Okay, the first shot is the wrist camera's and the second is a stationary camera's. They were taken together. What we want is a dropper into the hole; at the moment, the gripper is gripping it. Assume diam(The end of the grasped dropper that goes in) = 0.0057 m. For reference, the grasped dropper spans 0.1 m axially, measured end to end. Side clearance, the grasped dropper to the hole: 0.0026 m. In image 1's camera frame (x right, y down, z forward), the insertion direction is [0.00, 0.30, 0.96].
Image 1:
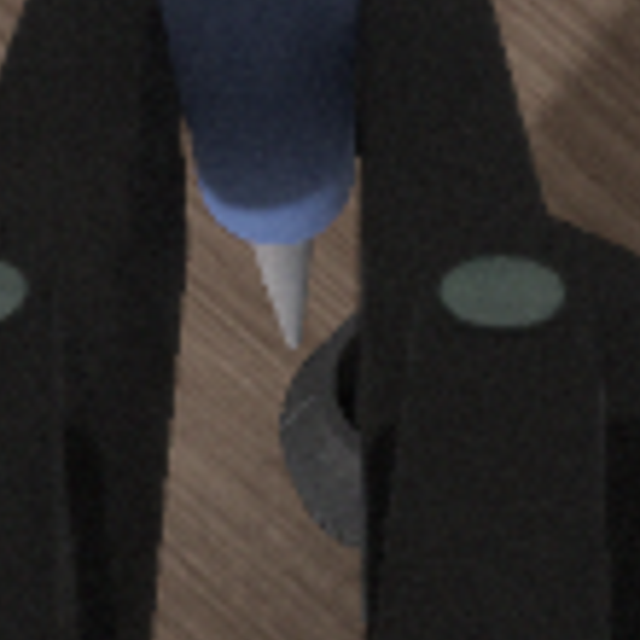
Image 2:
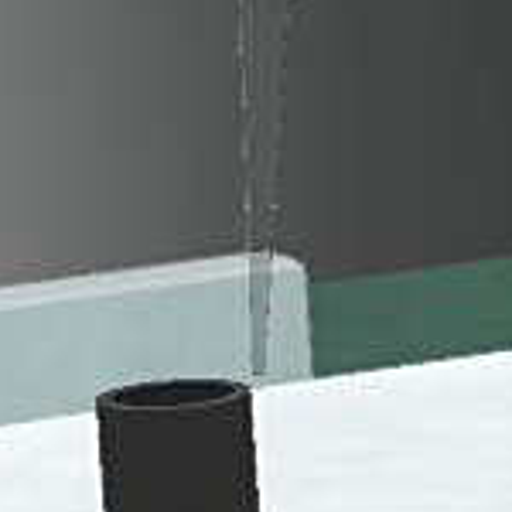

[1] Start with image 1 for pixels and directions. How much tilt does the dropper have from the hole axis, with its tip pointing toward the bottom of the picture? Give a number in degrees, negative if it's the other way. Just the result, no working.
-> +5.9
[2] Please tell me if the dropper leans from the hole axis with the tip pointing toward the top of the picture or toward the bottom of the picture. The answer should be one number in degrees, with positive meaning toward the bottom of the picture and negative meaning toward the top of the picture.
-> +5.9
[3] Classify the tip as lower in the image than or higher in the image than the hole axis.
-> Higher
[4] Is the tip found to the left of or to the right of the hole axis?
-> Left
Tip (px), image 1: (294, 341)
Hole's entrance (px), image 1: (401, 381)
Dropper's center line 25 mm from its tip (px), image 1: (286, 267)
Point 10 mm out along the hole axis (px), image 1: (404, 369)
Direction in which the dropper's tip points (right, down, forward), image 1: [0.00, 0.39, 0.92]
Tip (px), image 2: (258, 374)
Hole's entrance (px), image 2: (173, 393)
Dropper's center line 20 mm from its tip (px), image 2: (261, 153)
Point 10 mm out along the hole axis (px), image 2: (164, 282)
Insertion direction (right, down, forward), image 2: [0.08, 0.99, 0.15]
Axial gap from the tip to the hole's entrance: 0 mm
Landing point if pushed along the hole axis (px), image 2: (258, 376)
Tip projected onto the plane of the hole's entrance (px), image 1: (294, 342)
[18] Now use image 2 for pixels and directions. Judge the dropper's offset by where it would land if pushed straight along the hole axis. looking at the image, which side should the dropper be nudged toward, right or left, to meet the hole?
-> left
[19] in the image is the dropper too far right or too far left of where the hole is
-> too far right
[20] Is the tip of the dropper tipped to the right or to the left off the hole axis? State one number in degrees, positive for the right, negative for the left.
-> -4.8
